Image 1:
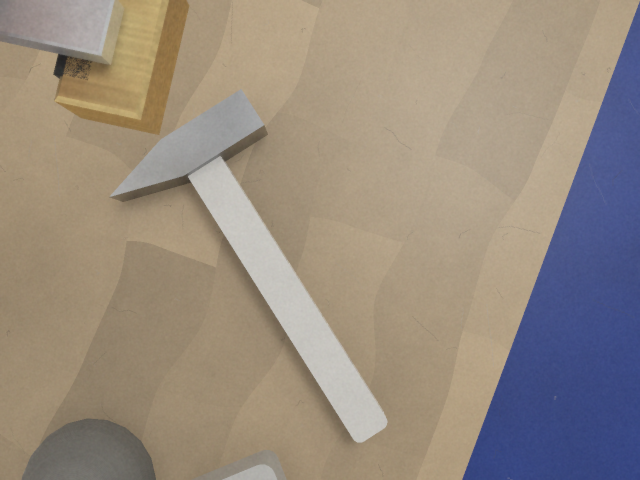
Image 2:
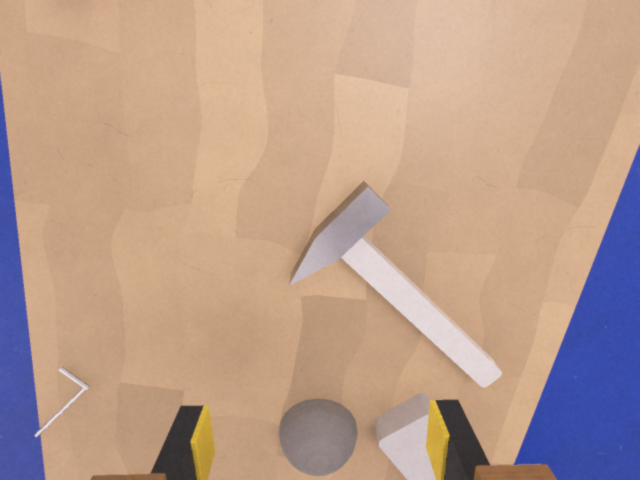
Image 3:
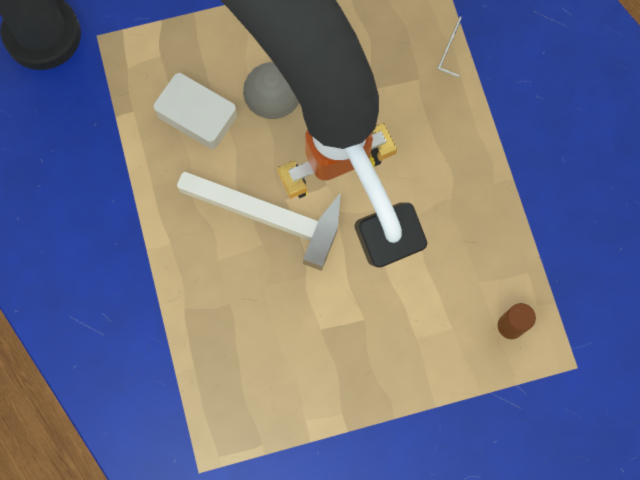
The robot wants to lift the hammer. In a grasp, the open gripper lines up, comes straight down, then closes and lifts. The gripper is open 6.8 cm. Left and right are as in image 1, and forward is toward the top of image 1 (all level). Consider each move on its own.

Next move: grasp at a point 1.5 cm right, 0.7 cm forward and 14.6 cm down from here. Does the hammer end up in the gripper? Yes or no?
No

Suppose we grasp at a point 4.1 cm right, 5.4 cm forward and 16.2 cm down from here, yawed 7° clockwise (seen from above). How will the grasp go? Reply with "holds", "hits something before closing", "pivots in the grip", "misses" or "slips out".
misses

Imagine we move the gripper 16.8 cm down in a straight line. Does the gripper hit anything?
Yes

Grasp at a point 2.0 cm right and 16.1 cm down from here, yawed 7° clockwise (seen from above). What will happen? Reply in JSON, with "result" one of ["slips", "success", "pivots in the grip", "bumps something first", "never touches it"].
{"result": "success"}

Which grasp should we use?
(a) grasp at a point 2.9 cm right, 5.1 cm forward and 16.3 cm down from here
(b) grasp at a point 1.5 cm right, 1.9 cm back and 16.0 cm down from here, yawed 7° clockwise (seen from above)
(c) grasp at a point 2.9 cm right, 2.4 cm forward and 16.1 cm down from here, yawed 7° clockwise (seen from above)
(c)

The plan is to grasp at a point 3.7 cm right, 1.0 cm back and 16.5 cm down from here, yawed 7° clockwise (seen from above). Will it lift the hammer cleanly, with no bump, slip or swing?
No

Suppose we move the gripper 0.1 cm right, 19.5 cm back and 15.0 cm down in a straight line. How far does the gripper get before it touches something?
About 22.7 cm
